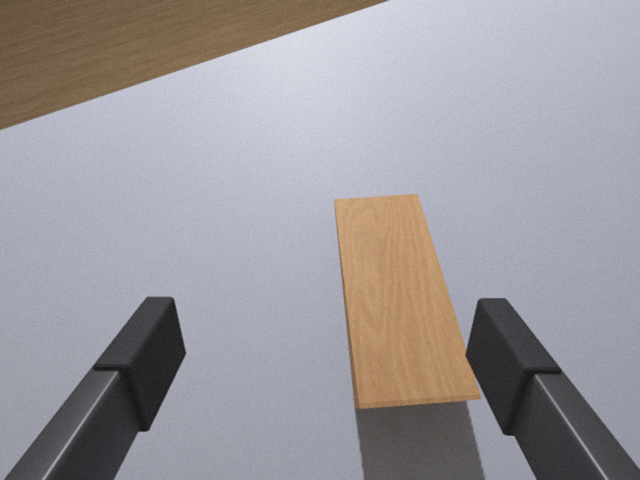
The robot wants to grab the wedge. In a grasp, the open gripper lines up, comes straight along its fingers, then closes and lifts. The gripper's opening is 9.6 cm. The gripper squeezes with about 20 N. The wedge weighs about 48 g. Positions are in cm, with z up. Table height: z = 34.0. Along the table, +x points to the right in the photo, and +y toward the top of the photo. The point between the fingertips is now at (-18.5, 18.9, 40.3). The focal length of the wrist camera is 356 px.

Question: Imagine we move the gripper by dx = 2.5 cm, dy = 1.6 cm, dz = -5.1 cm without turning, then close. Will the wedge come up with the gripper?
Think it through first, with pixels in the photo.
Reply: Open fingertips: (276, 313) and (477, 314)
Their height above the table: 1.3 cm
Way in: clear.
The fingers overlap it by 3.2 cm from their tips.
Width at the pads: 4.9 cm
Once gripped, the pads press on it head-on.
Weight: about 48 g
Center of mass: (396, 312)
The pads can hold that.
Answer: Yes.

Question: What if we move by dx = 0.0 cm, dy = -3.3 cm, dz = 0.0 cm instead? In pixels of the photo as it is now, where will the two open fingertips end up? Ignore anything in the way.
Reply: (163, 439) and (489, 442)

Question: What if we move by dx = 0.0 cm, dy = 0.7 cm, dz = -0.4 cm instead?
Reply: (188, 309) and (463, 311)

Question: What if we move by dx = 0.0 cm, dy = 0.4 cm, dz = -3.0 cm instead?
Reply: (209, 329) and (441, 330)

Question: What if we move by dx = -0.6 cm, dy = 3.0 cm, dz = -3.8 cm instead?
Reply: (208, 275) and (415, 276)

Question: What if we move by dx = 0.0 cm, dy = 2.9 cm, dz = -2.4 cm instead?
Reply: (212, 268) and (437, 269)

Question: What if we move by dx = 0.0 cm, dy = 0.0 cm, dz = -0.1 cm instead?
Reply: (182, 327) and (469, 329)
